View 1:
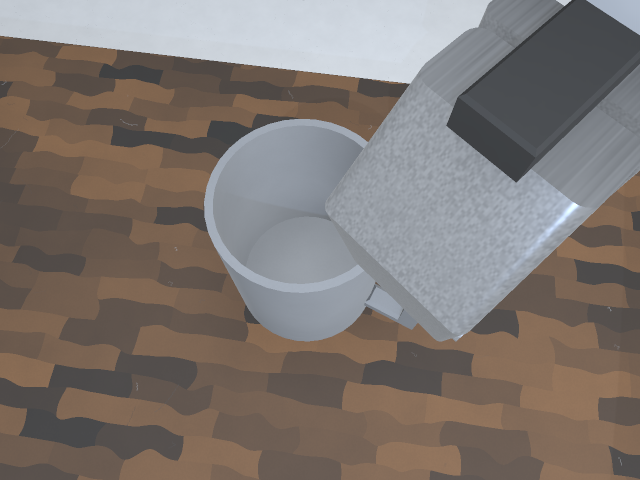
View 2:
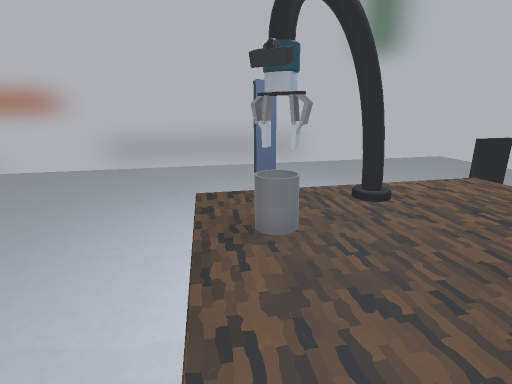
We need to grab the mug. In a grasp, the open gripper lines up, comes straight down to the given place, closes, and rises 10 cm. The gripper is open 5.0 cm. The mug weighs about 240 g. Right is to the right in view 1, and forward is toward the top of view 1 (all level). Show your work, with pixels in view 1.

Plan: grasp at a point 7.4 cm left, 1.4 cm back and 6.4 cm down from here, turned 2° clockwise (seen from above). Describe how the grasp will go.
Open fingertips: (217, 362) and (309, 286)
Their height above the table: 7.2 cm
Way in: a finger hits the mug at (321, 280).
Answer: A finger hits the mug on the way in.
